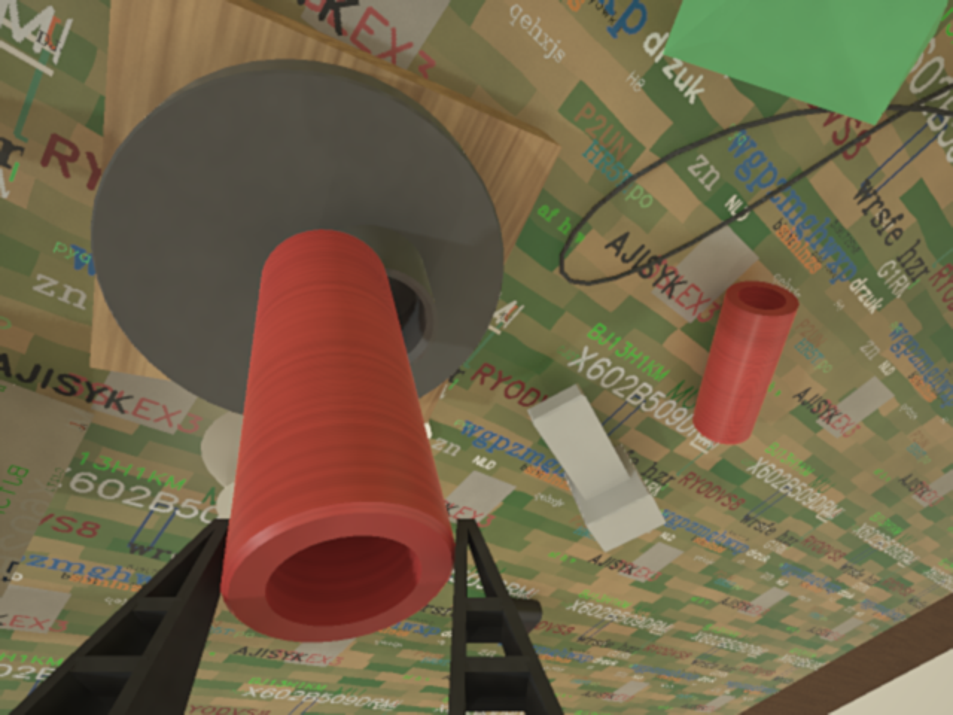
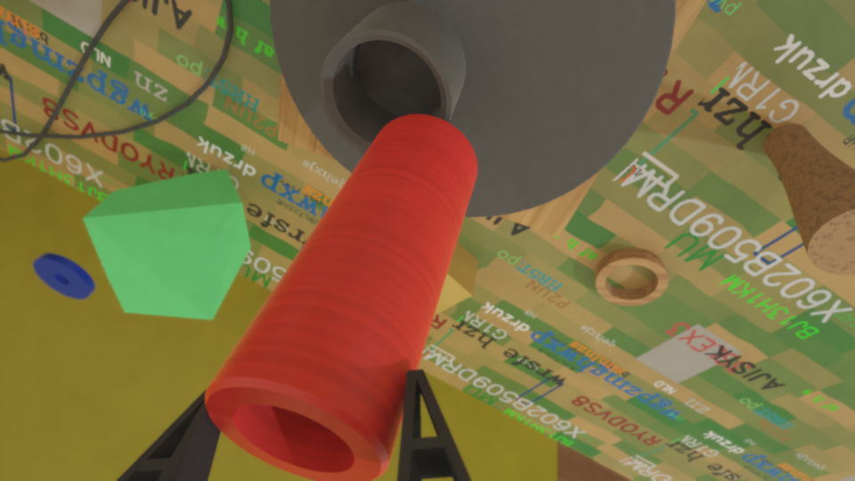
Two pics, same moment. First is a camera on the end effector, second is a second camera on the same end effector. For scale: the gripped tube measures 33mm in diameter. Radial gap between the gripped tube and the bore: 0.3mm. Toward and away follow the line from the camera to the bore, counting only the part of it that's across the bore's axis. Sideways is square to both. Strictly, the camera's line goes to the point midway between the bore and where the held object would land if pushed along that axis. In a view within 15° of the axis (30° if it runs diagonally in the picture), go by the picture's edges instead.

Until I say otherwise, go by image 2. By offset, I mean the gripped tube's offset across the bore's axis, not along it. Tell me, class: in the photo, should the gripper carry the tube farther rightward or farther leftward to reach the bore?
It should carry it farther leftward.
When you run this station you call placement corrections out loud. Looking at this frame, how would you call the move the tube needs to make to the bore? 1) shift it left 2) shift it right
1
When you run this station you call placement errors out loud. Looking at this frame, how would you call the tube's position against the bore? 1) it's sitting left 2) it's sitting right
2
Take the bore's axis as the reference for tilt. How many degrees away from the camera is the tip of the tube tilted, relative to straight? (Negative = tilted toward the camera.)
-2°
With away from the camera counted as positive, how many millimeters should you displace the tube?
-8.9 mm
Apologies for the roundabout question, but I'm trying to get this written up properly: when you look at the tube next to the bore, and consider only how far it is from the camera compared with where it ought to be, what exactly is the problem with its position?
It's too far from the camera
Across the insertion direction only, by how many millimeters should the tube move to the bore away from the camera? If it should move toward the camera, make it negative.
-8.9 mm
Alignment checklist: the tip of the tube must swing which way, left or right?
left
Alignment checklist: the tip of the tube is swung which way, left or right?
right
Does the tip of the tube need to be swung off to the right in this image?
No.
